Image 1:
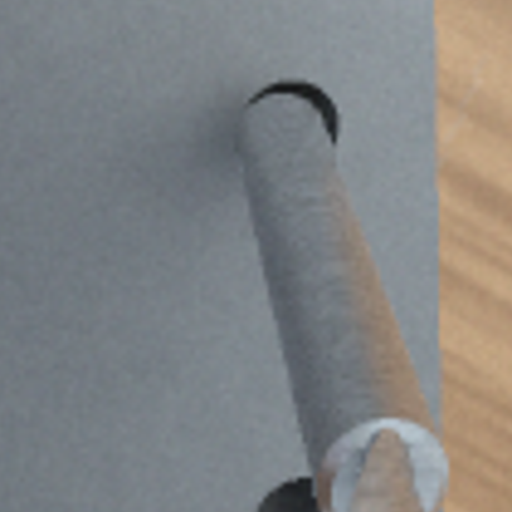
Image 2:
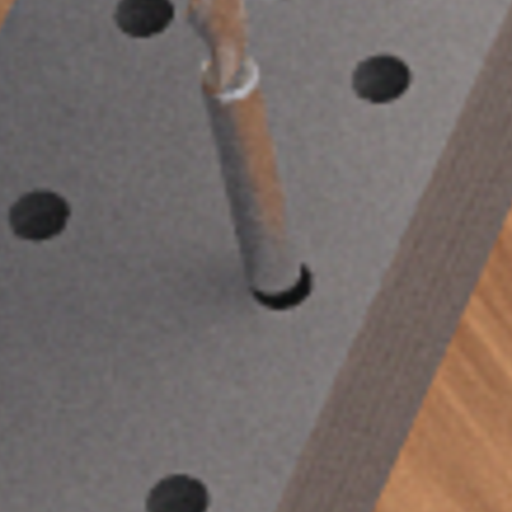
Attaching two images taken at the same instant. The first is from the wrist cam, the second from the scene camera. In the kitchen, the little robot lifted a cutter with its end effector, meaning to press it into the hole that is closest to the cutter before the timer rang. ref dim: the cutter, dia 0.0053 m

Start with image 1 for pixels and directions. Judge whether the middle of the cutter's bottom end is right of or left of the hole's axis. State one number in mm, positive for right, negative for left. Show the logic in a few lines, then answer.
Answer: Leading end at (278, 134), hole at (289, 128)
Gap along the axis ≈ 1.2 mm
Pushed straight in, it lands at (276, 125)
Its miss has a component of 12.0 px left
Scale that way ≈ 17.19 px/mm
Offset = 12.0 / 17.19 = 0.7 mm
Answer: -0.7
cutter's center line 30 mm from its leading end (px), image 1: (370, 439)
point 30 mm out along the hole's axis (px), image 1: (383, 425)
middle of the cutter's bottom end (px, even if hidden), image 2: (274, 272)
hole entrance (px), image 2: (282, 284)
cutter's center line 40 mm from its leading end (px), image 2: (218, 29)
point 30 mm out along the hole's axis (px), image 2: (242, 106)
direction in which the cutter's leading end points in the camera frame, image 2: [-0.03, 0.54, 0.84]
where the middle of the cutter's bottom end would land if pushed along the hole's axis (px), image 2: (275, 279)

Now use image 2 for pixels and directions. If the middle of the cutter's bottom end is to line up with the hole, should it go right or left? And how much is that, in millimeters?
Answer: right, 0.5 mm

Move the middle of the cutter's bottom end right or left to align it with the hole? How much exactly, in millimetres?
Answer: right, 0.5 mm
